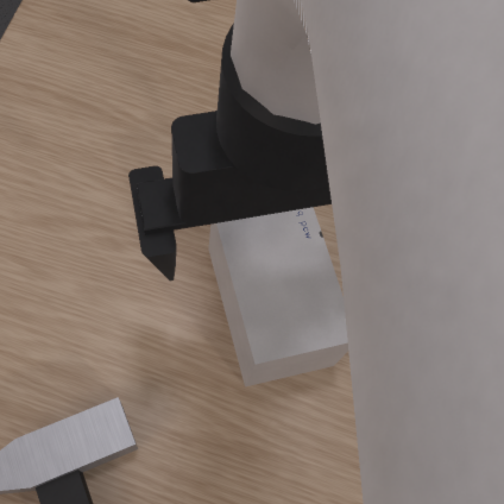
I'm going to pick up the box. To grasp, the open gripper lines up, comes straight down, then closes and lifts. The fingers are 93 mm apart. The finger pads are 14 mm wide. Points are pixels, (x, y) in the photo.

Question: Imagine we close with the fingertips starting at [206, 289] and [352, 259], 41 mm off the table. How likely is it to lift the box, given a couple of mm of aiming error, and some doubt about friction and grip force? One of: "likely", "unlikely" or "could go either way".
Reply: likely
